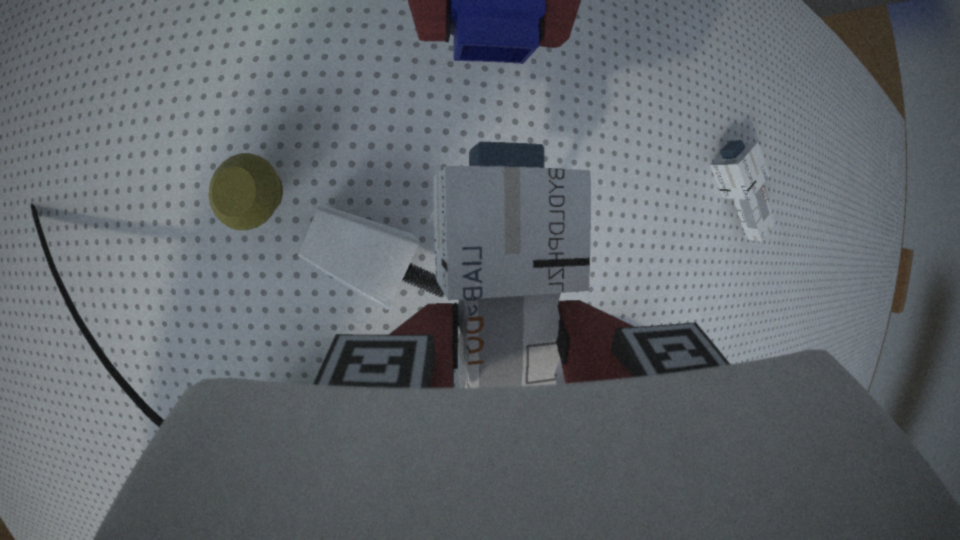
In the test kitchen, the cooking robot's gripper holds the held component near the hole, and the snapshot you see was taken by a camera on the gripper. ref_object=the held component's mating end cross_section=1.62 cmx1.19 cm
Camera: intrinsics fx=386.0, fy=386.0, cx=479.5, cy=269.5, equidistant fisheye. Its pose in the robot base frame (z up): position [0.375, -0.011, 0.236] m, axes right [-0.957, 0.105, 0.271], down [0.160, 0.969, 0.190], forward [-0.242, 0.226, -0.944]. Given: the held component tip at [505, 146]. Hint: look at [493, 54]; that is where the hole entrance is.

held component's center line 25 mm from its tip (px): [506, 245]
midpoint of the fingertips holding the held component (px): [504, 313]
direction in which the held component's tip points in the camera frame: [-0.01, -0.99, -0.16]
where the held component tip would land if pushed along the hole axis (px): [504, 49]

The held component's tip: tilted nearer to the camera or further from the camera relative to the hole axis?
further

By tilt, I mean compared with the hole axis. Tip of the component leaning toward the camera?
No

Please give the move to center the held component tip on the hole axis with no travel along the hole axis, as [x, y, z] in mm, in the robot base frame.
[1.4, -0.3, -4.7]

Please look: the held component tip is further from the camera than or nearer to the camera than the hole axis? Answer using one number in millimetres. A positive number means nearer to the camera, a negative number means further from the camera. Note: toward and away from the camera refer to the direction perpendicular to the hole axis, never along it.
4.0

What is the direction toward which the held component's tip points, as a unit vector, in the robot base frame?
[-0.11, -0.99, -0.04]

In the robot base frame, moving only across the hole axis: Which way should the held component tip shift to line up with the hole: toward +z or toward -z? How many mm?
4.7 mm -z

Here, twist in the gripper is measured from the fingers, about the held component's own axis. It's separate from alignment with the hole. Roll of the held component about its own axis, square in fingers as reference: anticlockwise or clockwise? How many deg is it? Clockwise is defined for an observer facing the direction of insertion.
10.4° clockwise

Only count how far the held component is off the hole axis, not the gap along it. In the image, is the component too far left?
No

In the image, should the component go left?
Yes
